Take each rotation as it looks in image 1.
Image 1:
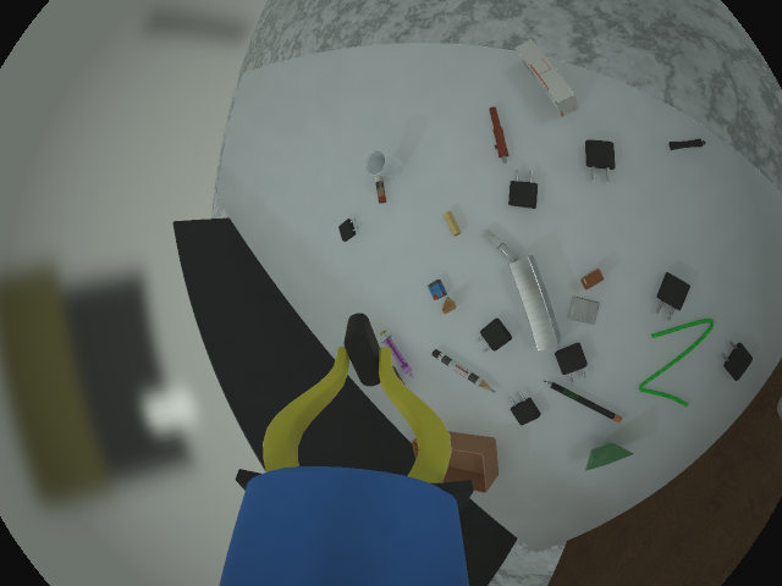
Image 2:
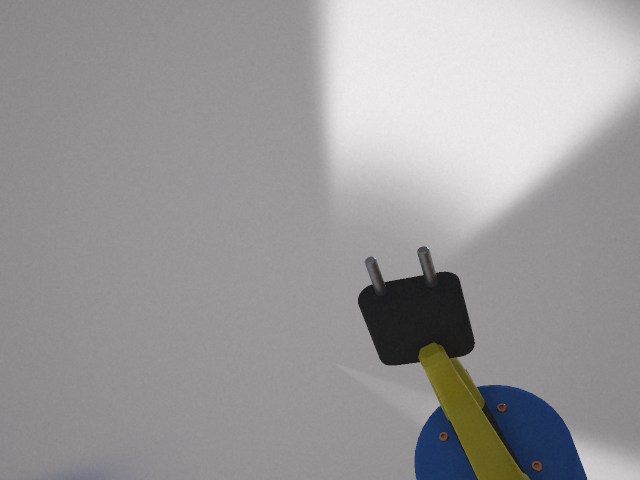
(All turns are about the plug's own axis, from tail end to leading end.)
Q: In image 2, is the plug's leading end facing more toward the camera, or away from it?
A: Toward
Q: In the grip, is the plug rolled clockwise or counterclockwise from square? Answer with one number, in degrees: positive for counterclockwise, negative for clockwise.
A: 18
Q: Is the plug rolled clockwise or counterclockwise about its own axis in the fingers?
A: Counterclockwise
